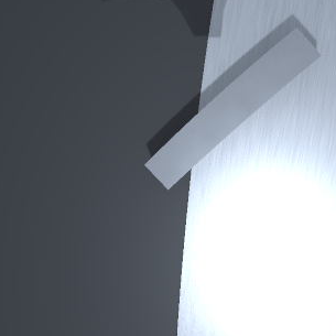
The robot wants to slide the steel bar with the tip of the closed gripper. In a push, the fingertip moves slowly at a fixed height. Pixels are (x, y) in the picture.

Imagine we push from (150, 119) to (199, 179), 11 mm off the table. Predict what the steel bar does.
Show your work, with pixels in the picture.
In the picture, it goes mostly down.
The center of mass is at (230, 108).
The push's line passes left of the center of mass.
Pushing down, left of the center of mass, turns it counterclockwise.
Answer: It slides, and turns counterclockwise by about 30° (seen from above).
